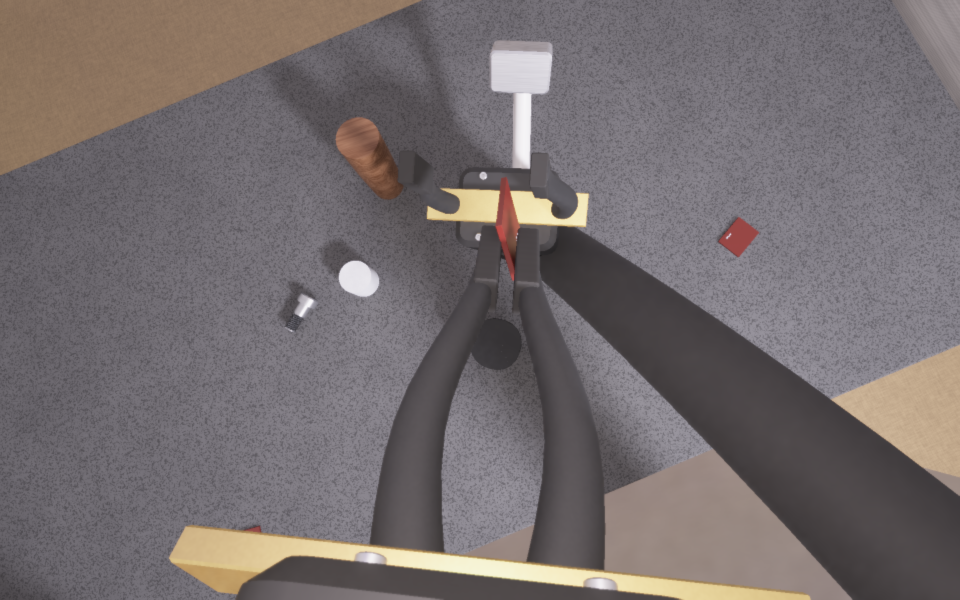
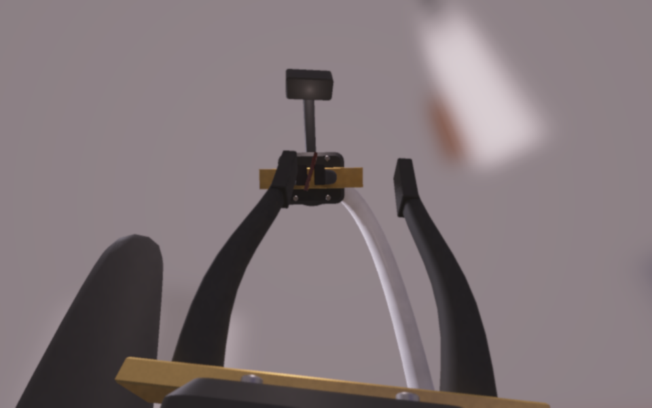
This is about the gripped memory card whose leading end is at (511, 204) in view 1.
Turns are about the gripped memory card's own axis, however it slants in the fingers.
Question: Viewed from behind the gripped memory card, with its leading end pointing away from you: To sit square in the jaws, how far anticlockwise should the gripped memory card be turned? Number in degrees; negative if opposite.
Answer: -17

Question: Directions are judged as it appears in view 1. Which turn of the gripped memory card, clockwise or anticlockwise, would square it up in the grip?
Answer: Clockwise

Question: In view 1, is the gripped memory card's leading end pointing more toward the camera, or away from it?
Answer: Away

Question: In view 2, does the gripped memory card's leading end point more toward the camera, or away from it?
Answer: Toward
